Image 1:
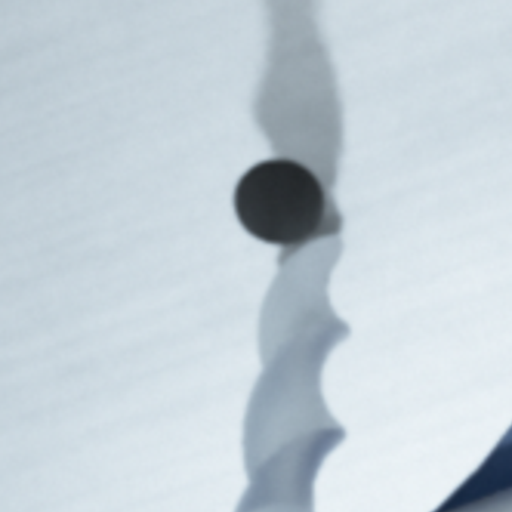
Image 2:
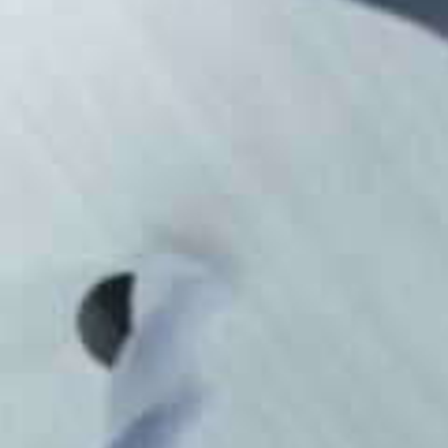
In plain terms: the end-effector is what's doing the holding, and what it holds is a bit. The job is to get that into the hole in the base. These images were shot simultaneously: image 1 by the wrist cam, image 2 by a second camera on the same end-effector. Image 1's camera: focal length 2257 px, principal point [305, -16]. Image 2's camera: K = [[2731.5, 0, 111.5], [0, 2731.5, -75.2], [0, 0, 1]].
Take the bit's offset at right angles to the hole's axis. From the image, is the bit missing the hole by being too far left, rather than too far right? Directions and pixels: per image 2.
No
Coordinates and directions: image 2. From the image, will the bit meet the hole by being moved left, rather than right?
Yes
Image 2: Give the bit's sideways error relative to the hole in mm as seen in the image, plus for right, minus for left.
+3.6 mm
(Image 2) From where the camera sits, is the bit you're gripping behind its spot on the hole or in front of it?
In front
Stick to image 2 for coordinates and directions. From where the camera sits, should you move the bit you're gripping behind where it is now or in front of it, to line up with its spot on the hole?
Behind
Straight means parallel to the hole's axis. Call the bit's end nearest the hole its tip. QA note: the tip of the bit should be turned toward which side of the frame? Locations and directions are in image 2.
Left
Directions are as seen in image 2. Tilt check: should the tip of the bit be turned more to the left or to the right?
left
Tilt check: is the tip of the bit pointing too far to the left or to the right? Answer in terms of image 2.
right
